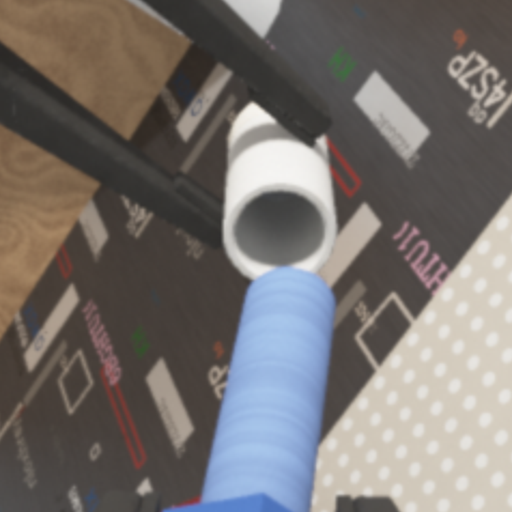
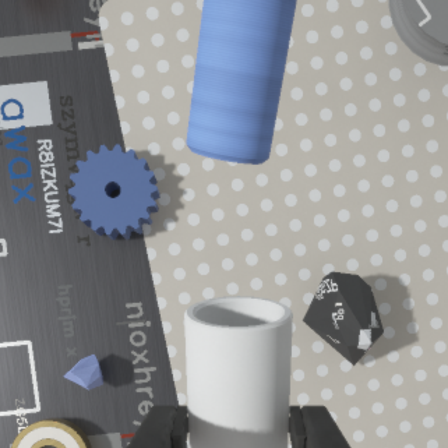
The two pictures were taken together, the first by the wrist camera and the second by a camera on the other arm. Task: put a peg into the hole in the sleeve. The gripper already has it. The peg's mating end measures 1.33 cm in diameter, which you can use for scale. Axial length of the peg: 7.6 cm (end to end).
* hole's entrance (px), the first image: [279, 235]
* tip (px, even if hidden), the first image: [290, 302]
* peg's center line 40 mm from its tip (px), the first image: [258, 492]
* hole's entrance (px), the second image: [238, 311]
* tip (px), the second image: [227, 156]
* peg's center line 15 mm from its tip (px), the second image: [242, 50]
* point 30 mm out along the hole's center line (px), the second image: [238, 125]
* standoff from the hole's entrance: 2.54 cm
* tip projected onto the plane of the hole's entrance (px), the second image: [228, 311]
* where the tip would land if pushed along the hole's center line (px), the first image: [287, 228]

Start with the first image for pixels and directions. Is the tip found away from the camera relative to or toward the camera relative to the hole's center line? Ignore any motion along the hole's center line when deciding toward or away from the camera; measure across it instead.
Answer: toward

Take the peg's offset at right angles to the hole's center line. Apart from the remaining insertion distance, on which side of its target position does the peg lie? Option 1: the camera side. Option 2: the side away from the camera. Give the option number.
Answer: 1

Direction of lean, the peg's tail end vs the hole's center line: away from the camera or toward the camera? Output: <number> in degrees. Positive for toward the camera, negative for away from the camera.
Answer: -6

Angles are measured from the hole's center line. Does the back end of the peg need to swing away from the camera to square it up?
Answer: No

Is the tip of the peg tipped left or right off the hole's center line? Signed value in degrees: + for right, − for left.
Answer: 7

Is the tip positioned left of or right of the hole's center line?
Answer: right

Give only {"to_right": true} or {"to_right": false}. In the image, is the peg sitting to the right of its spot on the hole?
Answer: {"to_right": true}

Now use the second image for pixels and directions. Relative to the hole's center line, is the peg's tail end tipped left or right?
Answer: right

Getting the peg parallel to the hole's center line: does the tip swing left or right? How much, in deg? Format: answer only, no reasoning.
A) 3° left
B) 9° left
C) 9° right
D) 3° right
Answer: C

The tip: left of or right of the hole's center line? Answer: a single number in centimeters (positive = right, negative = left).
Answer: -0.18

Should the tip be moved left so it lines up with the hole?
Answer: no
